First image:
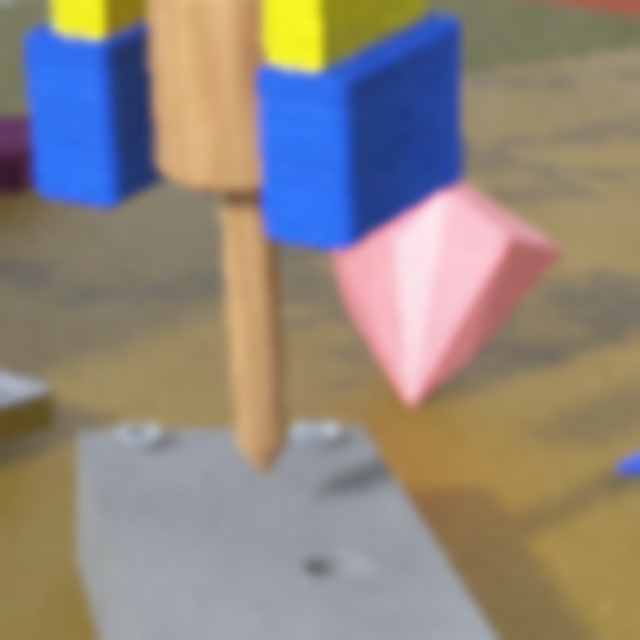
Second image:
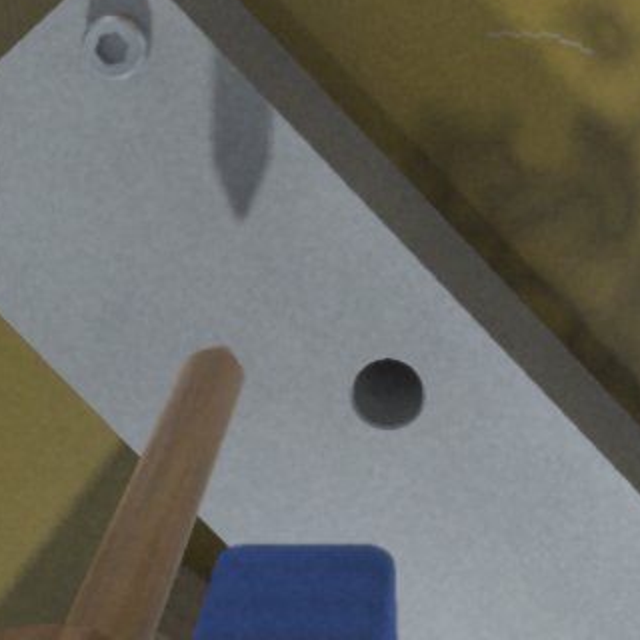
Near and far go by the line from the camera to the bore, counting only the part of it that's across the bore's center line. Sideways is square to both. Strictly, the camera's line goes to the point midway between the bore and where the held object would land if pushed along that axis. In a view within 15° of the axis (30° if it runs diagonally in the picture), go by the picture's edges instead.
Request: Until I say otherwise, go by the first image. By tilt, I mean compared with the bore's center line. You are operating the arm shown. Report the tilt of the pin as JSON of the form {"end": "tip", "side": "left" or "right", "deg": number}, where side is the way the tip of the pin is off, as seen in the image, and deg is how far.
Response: {"end": "tip", "side": "right", "deg": 4}
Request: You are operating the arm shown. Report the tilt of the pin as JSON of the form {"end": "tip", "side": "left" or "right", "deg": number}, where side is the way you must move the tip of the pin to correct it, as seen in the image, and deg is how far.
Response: {"end": "tip", "side": "left", "deg": 4}
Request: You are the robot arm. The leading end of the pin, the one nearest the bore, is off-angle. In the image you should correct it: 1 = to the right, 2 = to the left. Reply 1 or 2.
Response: 2
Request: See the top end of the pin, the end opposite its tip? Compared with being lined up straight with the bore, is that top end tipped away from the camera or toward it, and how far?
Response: Toward the camera, 8 degrees.
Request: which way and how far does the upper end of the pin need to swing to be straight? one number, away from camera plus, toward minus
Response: +8°
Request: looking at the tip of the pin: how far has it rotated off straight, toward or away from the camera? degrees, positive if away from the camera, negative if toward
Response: +8°
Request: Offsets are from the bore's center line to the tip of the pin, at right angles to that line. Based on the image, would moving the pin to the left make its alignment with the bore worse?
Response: Yes
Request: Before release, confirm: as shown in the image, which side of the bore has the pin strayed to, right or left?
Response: Left
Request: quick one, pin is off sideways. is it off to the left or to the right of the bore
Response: to the left
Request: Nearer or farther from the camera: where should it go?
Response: nearer
